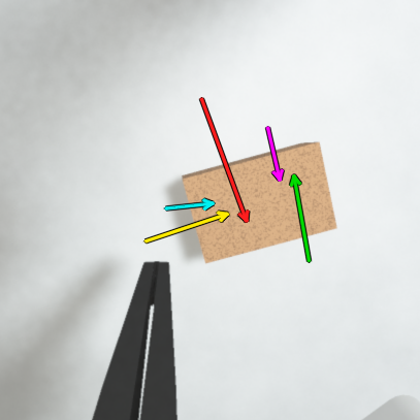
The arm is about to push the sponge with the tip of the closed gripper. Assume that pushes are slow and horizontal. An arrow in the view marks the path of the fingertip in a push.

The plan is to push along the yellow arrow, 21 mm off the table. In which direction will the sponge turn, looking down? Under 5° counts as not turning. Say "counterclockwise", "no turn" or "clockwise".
no turn

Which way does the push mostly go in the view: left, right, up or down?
right
